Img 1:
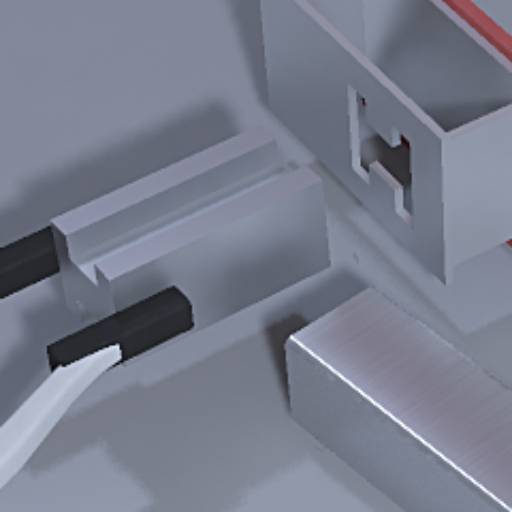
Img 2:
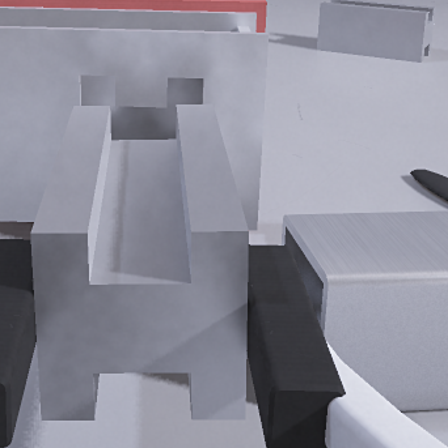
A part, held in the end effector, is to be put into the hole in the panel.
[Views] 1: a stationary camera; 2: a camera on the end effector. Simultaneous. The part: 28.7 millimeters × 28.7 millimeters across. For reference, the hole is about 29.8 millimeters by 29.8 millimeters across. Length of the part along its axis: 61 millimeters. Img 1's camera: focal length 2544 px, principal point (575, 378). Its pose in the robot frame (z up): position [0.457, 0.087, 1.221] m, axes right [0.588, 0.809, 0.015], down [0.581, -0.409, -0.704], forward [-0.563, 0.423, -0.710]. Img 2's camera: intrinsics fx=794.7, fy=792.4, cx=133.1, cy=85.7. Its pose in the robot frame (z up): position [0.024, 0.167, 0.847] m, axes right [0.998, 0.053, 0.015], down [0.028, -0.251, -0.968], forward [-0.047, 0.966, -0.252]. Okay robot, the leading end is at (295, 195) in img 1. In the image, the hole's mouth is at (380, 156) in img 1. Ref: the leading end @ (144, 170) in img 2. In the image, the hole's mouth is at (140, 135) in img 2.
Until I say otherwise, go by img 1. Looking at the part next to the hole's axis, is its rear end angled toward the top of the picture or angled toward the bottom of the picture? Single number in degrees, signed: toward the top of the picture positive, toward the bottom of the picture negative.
-1
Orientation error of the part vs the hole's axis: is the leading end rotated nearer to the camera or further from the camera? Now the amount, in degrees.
Further, 1°
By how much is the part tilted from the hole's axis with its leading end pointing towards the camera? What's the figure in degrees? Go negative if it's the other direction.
-1
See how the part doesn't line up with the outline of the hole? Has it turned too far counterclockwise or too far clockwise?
counterclockwise
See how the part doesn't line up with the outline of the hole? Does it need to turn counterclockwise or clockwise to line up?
clockwise
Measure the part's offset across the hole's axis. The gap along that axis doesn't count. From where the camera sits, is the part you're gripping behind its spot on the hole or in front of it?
In front
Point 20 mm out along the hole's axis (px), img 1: (315, 184)
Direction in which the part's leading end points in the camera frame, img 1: [0.79, -0.43, 0.44]
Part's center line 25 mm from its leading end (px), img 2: (143, 219)
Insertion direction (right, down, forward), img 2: [0.05, -0.25, 0.97]
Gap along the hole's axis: 27.3 mm
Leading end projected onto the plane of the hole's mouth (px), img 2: (148, 130)
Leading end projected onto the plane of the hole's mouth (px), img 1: (384, 156)
